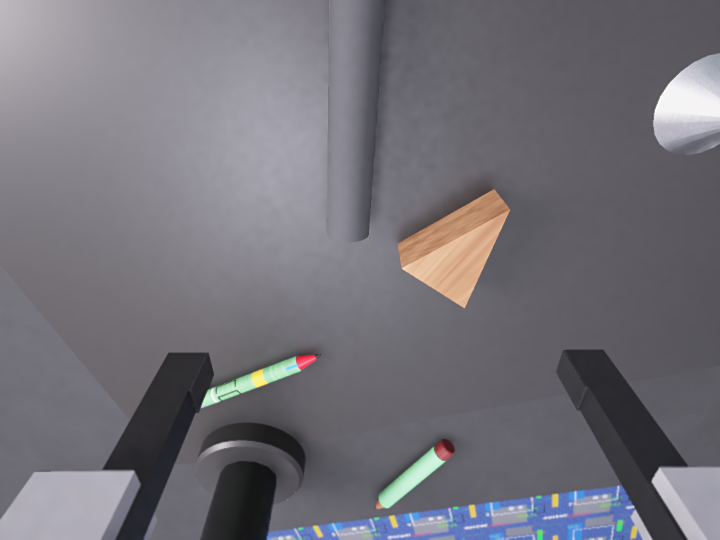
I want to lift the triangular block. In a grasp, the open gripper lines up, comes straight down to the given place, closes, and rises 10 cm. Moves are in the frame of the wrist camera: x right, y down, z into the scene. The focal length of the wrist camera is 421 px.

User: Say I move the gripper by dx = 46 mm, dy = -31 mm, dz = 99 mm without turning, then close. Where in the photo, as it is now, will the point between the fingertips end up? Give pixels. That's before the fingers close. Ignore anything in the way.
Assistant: (457, 265)

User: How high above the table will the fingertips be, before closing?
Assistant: 32 mm

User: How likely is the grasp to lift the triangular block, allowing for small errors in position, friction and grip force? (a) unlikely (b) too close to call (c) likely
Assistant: a
